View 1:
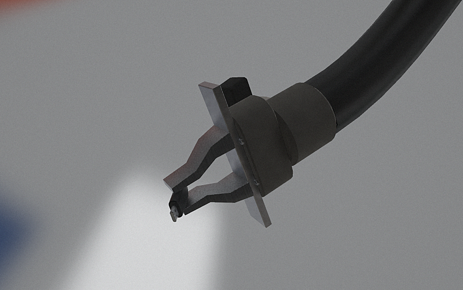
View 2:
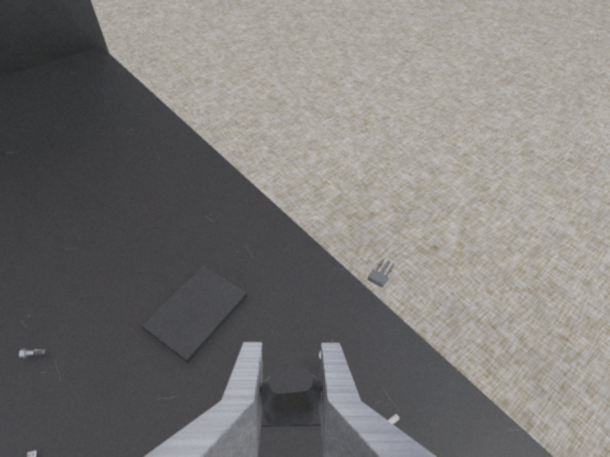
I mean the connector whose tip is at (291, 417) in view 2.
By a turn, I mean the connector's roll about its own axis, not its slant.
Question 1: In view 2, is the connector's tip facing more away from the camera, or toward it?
away
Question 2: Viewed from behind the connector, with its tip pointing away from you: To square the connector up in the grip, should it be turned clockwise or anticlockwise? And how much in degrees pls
clockwise, 5.8 degrees
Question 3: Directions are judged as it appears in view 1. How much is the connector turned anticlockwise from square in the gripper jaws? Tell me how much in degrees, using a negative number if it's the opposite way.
-5.8
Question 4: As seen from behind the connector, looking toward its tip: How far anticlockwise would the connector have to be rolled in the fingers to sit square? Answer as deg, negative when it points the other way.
-5.8
